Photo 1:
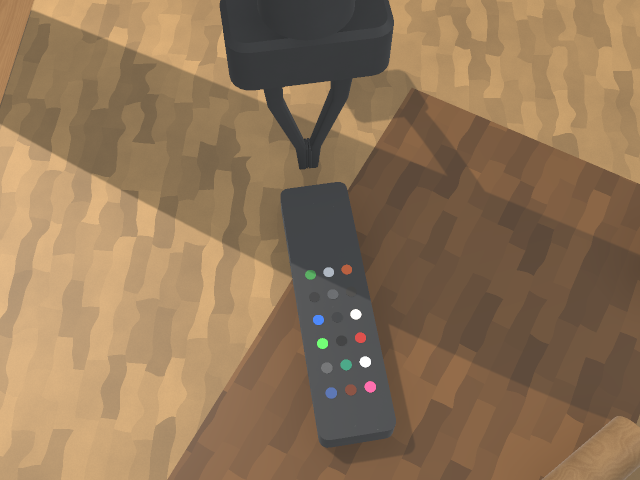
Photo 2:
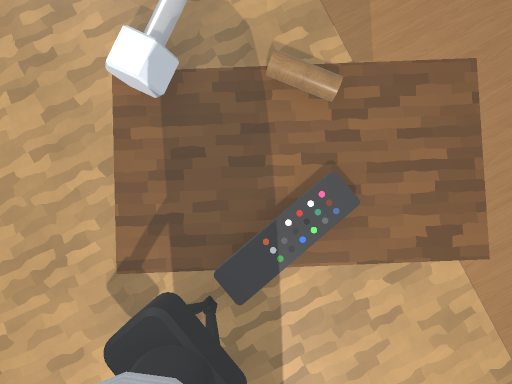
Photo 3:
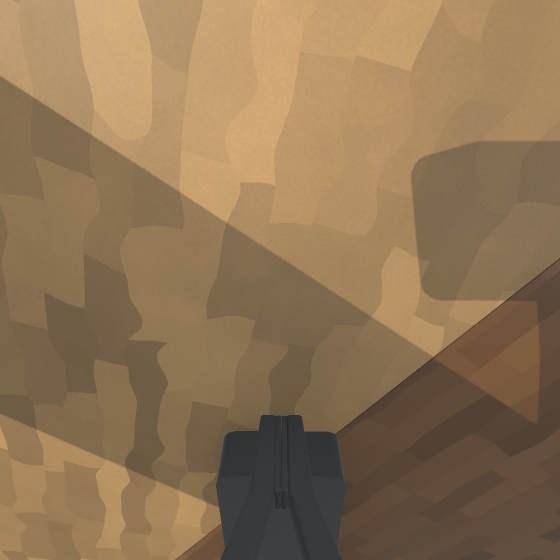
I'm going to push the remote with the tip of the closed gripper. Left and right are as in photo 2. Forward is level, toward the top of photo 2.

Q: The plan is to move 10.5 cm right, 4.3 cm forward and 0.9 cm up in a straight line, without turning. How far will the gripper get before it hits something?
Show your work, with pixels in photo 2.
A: Path of the gripper's tip: (210, 302) to (308, 264)
Height above the table: 1.4 cm to 2.3 cm
After 1.8 cm, a finger hits the remote at (232, 297).
Answer: About 1.8 cm
